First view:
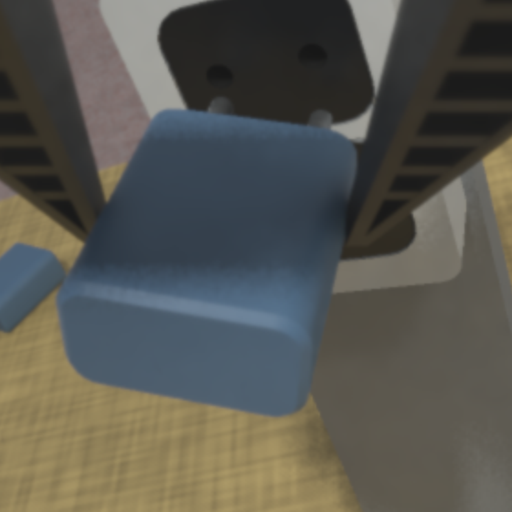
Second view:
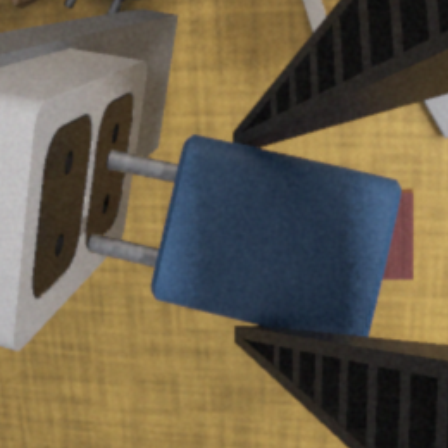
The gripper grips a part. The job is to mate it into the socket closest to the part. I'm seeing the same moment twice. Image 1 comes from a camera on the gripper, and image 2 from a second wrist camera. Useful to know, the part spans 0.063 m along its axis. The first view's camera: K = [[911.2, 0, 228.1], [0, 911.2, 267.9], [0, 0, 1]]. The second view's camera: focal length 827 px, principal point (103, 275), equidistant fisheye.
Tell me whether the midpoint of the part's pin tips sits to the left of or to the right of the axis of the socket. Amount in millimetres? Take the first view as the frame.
4.3 mm right

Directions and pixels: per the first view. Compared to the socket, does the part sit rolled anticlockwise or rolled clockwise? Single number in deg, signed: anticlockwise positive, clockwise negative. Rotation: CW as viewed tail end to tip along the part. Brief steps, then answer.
Across its tip, its midline runs from (212, 103) to (332, 119)
Matched to the socket, that would run from (216, 122) to (330, 100)
So it's rolled about 21° clockwise
Answer: -21

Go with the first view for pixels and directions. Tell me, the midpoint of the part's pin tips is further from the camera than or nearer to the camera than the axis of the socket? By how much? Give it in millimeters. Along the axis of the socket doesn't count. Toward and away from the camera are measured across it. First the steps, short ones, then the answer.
The first view: tip at (271, 111), socket at (265, 67)
The second view: tip at (99, 200), socket at (64, 204)
Let g be the gap along the axis, d the offset away from the first view's camera, and s the offset to the right in the first view
s ≈ 4.3 mm
In the first view it looks 7.1 mm out along the axis: 0.53 g + 0.85 d - 0.02 s = 7.1
In the second view it looks 7.4 mm out along the axis: 0.95 g + 0.28 d + 0.09 s = 7.4
Solving: g = 6.0 mm, d = 4.7 mm
Answer: 4.7 mm further

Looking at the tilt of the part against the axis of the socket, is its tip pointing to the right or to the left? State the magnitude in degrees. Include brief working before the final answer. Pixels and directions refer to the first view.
Tip at (271, 111)
50 mm back along its center line: (204, 292)
If it were straight, that would be at (204, 292)
The difference has a component of 0.0 px to the right
At about 6.7 px/mm, that's 0.0 / 6.7 = 0.0 mm
Its tail end leans asin(0.0 / 50) = 0° that way
Answer: 0°
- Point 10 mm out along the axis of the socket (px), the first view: (253, 94)
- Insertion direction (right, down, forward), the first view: [0.24, -0.66, 0.71]
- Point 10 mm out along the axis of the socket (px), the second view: (107, 214)
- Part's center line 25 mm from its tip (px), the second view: (208, 225)
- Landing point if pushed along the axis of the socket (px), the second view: (74, 195)
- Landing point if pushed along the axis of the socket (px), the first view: (278, 95)

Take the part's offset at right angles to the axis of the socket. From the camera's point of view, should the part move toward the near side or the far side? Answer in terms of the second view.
Toward the near side.

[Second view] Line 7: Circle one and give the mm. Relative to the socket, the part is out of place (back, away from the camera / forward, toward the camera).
Back, away from the camera, 5.8 mm
